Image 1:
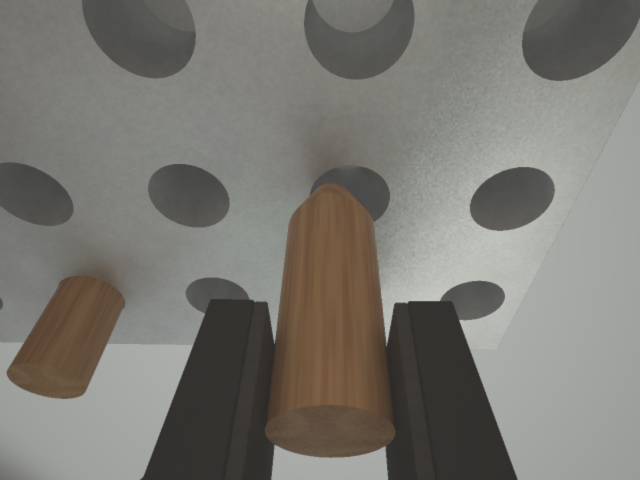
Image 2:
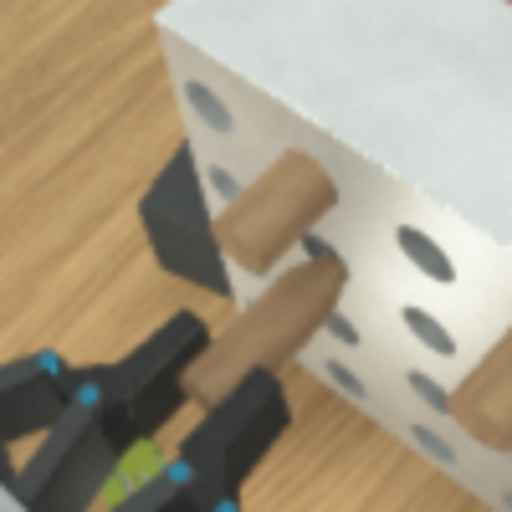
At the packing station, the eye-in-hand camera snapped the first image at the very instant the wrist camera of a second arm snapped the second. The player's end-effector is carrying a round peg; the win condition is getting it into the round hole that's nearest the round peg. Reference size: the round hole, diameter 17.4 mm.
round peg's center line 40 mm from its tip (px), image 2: (228, 374)
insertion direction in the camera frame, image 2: [0.62, -0.68, 0.39]
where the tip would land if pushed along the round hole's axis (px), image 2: (336, 266)
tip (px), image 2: (336, 266)
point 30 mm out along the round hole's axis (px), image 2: (245, 337)
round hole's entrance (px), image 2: (325, 257)

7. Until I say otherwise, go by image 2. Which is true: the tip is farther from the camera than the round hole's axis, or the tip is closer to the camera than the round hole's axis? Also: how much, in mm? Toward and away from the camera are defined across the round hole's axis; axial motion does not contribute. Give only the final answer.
closer, 1.5 mm
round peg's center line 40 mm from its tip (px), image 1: (330, 367)
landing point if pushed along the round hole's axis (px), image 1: (331, 198)
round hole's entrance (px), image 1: (349, 199)
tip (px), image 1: (331, 198)
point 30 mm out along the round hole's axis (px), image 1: (354, 312)

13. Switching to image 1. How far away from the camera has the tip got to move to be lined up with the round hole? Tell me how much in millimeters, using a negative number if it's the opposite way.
0.5
